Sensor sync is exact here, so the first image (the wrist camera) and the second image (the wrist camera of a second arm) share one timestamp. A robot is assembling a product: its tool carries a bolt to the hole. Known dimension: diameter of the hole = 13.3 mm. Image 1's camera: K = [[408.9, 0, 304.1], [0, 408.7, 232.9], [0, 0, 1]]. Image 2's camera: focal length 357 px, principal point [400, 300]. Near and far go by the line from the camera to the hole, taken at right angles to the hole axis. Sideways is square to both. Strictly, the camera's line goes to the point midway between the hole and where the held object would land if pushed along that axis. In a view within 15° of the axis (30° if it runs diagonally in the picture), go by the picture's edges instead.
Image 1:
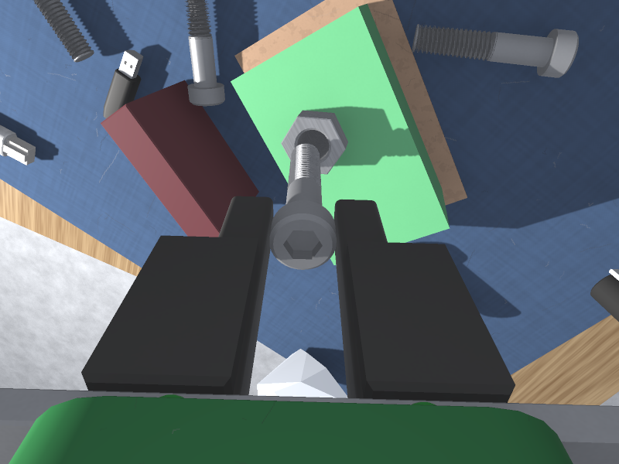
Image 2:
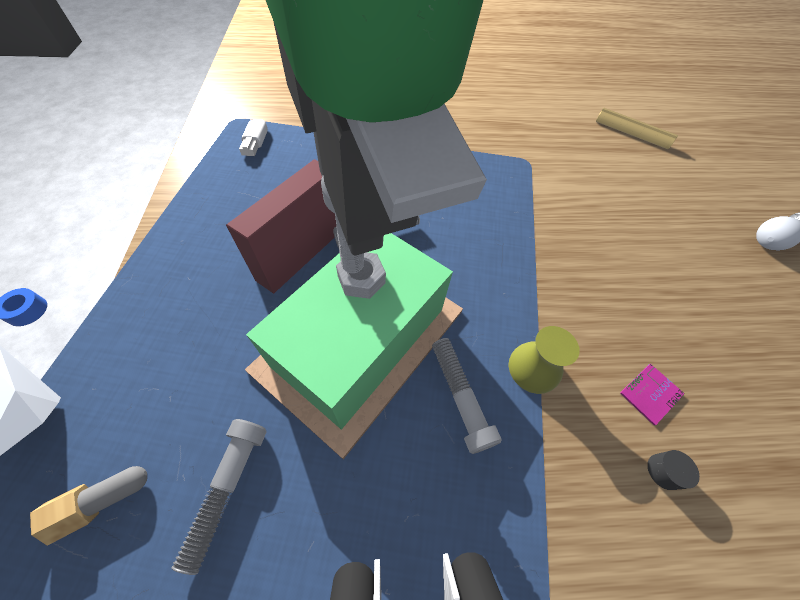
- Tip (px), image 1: [305, 156]
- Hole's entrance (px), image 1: [312, 146]
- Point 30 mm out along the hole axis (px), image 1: [296, 174]
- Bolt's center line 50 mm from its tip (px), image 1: [303, 217]
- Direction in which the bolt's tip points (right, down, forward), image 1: [0.01, -0.53, 0.85]
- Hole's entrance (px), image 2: [360, 268]
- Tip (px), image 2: [352, 263]
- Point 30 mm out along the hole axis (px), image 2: [357, 229]
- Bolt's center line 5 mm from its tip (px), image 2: [352, 259]
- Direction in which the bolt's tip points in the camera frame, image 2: [-0.10, 0.36, 0.93]
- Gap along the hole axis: 3 mm
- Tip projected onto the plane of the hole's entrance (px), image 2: [353, 267]
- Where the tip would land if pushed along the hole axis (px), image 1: [306, 154]
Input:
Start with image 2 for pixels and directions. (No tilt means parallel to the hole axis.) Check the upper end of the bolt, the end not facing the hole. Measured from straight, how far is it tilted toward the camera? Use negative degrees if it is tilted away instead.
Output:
11°
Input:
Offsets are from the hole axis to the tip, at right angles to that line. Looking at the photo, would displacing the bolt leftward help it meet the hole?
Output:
No
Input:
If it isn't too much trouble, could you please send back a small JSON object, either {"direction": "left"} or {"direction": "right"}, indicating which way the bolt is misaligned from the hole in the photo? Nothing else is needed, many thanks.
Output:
{"direction": "left"}
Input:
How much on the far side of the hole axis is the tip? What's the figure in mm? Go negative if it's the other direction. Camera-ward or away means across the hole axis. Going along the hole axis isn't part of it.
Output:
1
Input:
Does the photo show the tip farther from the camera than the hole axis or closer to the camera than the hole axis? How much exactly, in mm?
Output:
Farther, 1 mm
